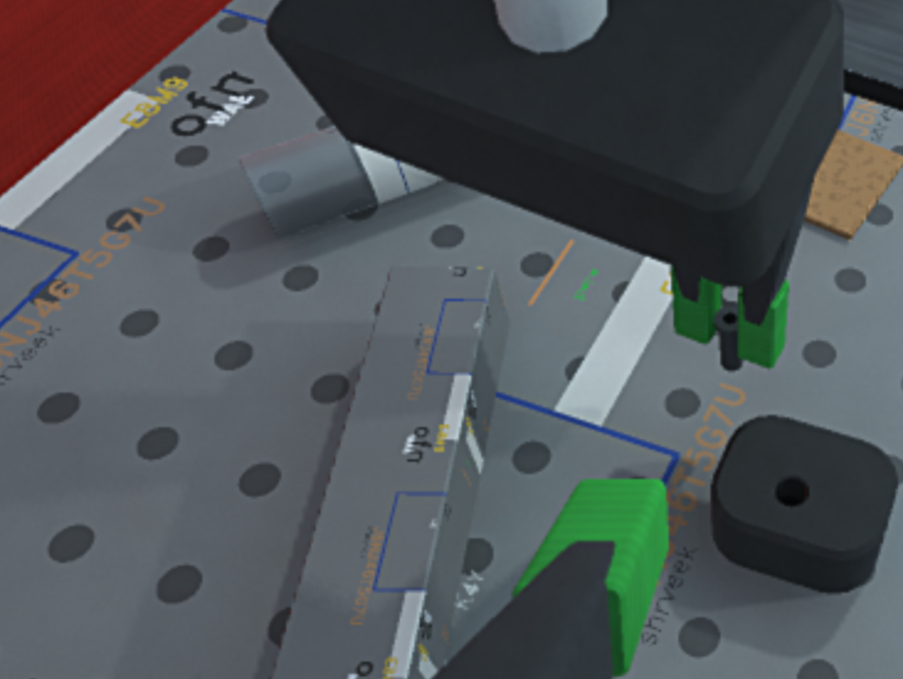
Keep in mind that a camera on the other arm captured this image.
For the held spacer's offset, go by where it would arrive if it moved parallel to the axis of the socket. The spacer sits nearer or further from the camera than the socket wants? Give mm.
Further, 38.4 mm.

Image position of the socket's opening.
(791, 491)

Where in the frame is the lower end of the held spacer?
(731, 362)

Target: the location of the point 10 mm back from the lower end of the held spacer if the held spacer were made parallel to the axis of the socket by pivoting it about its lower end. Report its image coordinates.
(731, 340)

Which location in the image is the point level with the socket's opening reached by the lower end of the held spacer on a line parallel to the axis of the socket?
(731, 365)
